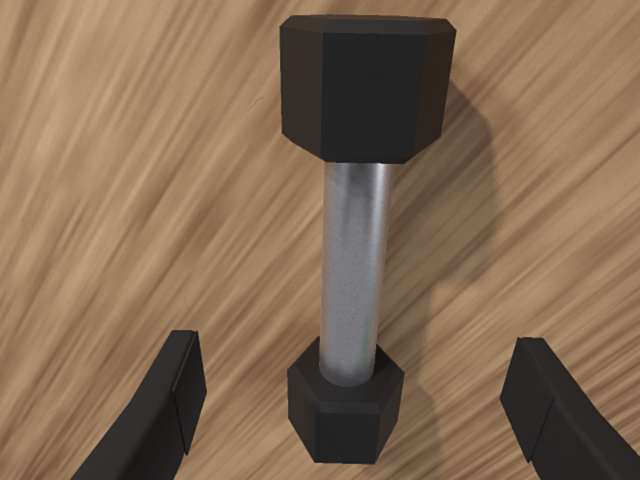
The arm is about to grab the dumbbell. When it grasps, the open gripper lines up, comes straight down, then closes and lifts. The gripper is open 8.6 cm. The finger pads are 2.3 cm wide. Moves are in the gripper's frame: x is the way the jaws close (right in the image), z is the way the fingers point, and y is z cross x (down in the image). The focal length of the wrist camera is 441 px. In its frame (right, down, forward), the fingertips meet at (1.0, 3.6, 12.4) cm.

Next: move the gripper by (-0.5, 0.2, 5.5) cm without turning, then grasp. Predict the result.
It's held firmly, and lifts cleanly.

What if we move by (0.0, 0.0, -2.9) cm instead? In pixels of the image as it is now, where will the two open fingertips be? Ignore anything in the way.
(171, 454) and (553, 462)

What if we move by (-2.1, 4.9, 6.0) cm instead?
(201, 346) and (390, 350)

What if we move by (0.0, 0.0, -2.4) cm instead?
(177, 437) and (545, 445)

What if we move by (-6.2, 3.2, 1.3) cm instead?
(41, 402) and (292, 407)

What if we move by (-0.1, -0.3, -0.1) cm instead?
(195, 356) and (506, 363)

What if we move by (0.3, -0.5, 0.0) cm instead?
(212, 348) and (524, 354)

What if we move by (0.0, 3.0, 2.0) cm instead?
(226, 385) and (468, 390)

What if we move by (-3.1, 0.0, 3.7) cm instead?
(141, 286) and (383, 290)
